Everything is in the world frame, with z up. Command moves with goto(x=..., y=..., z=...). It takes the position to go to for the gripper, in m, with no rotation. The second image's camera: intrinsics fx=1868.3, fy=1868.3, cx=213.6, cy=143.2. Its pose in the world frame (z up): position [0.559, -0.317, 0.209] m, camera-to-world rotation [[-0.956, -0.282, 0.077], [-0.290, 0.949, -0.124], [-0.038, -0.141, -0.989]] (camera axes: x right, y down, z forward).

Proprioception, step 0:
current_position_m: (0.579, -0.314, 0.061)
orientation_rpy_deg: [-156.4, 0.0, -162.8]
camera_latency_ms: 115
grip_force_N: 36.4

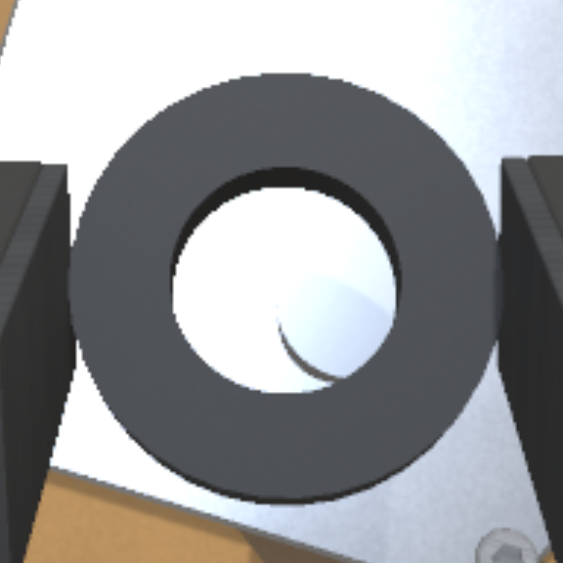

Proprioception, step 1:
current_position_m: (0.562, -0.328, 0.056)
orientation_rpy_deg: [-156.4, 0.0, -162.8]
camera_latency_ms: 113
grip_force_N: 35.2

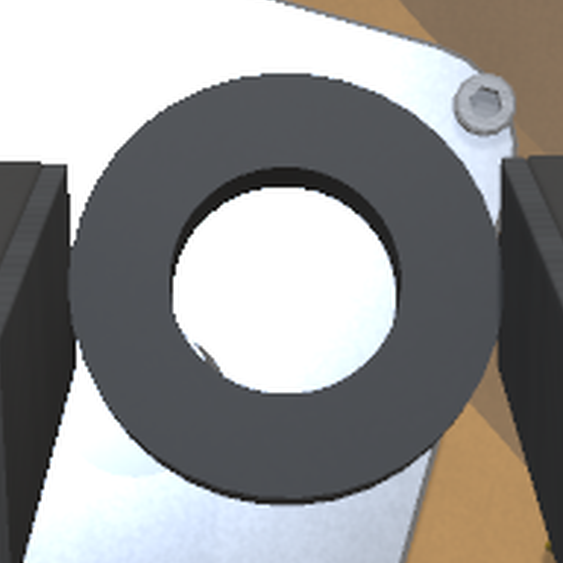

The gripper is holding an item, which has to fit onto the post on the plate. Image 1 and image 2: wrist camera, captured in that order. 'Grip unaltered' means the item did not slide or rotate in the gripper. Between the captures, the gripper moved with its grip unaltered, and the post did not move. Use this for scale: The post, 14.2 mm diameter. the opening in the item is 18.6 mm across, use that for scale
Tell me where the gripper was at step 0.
(0.579, -0.314, 0.061)
